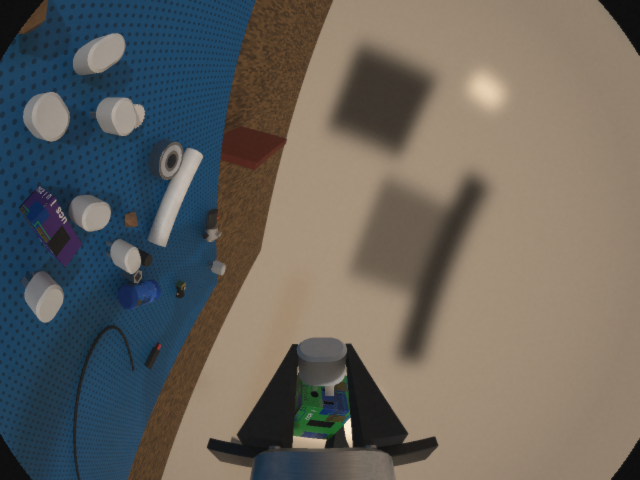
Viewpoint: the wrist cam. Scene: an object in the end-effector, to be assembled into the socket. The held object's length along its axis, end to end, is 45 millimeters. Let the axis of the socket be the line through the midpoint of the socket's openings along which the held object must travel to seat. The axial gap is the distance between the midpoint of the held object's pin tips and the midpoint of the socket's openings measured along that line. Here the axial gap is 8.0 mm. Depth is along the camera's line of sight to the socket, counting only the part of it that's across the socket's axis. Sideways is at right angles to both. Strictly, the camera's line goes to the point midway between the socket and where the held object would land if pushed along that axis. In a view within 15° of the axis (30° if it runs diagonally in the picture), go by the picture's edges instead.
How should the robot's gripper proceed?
Tilt the object's back end 18° to the right and 12° further from the camera, pivoting on its tip. Roll it 4° anticlockwise, as seen from its back end. Move the object 2.5 mm to the right and 1.3 mm further from the camera. Then push it straight in.
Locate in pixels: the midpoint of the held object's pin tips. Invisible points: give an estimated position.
(322, 388)
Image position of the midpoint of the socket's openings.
(321, 395)
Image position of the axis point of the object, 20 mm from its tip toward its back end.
(322, 372)
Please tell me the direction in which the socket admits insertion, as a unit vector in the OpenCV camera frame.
[-0.36, 0.90, 0.26]
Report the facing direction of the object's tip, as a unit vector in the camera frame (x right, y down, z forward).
[0.01, 0.95, 0.32]
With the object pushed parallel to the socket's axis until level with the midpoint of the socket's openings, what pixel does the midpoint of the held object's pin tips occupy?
(318, 394)
